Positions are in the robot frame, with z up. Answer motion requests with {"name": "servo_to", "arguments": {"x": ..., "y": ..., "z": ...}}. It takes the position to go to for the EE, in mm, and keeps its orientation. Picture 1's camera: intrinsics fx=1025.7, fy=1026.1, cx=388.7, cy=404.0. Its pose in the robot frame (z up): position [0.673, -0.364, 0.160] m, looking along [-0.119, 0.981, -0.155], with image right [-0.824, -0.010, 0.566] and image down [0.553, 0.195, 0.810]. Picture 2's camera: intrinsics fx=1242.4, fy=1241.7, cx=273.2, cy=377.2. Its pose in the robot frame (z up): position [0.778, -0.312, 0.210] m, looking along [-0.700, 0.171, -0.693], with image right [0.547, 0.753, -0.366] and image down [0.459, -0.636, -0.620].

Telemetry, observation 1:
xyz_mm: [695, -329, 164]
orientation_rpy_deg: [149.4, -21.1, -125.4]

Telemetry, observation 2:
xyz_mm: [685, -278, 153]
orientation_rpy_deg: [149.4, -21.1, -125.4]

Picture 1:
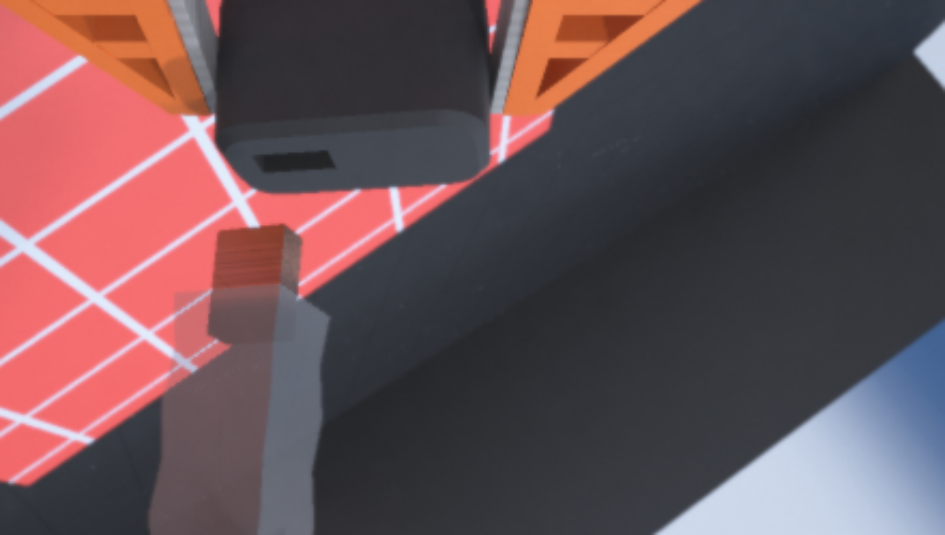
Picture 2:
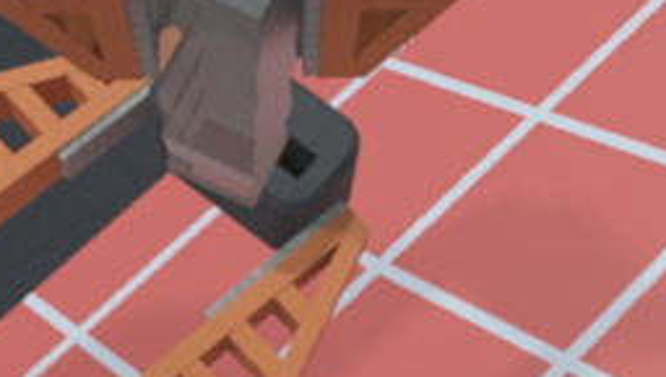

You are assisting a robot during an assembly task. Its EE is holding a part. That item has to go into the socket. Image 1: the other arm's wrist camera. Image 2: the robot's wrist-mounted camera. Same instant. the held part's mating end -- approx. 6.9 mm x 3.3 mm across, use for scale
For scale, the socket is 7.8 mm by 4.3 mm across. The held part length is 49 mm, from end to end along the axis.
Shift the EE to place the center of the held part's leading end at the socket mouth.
{"name": "servo_to", "arguments": {"x": 677, "y": -267, "z": 144}}
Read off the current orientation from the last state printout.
[149.4, -21.1, -125.4]
